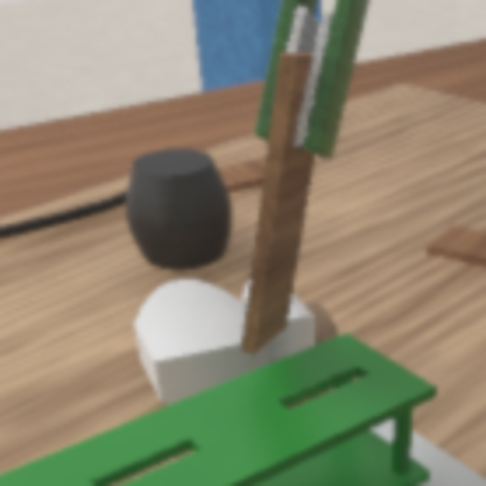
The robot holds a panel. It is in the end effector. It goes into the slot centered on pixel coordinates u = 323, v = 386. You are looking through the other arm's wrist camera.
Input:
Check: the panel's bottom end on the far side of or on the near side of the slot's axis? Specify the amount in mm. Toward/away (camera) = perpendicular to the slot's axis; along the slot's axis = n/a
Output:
14.8 mm to the far side
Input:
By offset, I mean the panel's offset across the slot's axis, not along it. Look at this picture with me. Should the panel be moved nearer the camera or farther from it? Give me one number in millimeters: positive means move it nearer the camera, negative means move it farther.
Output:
+14.8 mm
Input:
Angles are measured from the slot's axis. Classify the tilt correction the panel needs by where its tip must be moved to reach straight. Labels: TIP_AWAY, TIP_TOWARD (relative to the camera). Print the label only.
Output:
TIP_AWAY
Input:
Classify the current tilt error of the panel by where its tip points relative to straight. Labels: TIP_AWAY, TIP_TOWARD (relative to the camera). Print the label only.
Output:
TIP_TOWARD
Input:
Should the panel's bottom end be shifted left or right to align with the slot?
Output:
right
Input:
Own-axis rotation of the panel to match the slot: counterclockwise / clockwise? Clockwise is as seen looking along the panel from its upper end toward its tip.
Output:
clockwise
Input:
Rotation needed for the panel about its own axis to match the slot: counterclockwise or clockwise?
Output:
clockwise
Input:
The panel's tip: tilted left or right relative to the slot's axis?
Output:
left
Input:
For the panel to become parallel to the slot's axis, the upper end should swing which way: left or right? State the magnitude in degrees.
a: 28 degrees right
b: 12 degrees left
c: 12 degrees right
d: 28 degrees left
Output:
b
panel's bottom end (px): [264, 339]
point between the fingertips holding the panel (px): [293, 148]
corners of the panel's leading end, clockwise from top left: [240, 350], [274, 324], [287, 328], [254, 355]
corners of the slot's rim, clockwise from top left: [277, 400], [356, 365], [368, 373], [288, 408]
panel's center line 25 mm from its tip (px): [279, 238]
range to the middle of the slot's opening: 21.5 cm
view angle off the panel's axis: 69 degrees
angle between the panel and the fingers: 14 degrees
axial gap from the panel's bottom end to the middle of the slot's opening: 5.3 mm
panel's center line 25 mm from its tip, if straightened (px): [257, 242]
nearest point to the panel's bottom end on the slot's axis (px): [323, 367]
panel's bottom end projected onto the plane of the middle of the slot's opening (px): [266, 357]
